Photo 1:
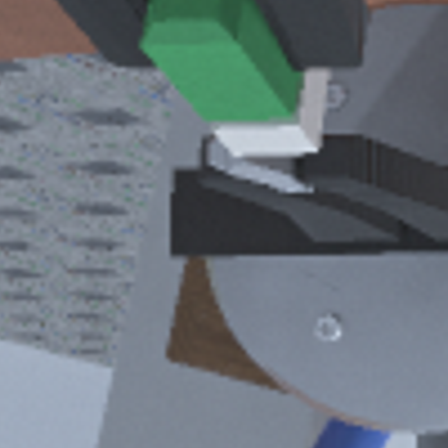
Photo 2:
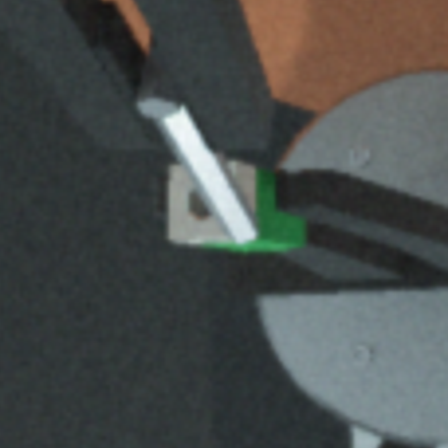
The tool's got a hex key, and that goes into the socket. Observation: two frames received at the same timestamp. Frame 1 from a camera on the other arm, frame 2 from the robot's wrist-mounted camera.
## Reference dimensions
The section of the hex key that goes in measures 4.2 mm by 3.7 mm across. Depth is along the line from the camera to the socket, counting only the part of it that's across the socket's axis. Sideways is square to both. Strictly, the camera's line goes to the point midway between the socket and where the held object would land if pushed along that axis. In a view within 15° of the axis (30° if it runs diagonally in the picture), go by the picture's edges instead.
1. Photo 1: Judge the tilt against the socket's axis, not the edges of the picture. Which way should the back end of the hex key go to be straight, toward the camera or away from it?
Toward the camera, by 21°.
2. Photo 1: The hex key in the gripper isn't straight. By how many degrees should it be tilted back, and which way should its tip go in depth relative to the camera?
21°, tip away from the camera
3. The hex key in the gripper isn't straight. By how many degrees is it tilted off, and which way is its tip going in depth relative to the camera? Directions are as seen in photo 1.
21°, tip toward the camera
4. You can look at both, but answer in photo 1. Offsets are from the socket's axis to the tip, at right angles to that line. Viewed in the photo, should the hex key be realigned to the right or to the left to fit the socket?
Right
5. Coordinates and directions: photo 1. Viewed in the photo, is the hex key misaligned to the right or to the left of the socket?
Left
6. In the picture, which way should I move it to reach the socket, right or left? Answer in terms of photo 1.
right
